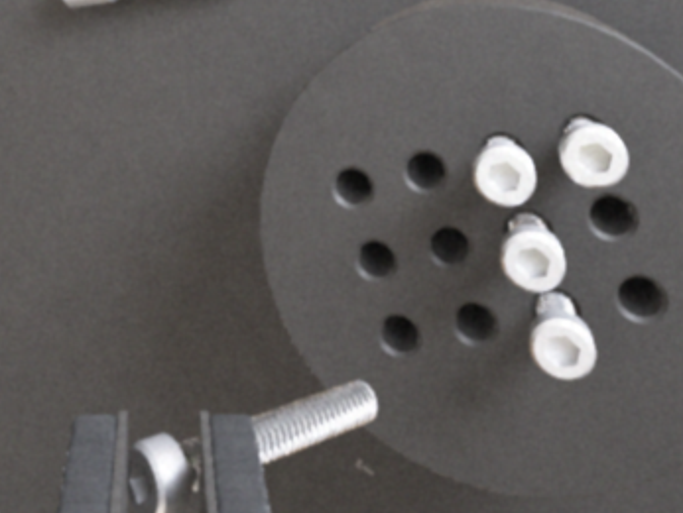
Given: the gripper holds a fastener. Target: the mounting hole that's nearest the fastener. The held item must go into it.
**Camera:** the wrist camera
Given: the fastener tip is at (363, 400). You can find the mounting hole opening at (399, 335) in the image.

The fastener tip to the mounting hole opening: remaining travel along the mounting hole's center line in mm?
25.7 mm

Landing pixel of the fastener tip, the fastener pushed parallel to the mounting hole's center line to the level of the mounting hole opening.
(382, 331)

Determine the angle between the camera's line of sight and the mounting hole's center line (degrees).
24 deg

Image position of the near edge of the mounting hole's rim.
(403, 318)

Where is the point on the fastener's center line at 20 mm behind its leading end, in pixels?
(267, 436)

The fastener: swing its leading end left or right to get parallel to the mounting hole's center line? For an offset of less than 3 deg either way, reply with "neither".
Left

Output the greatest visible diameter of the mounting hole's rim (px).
41 px

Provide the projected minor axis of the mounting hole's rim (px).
34 px
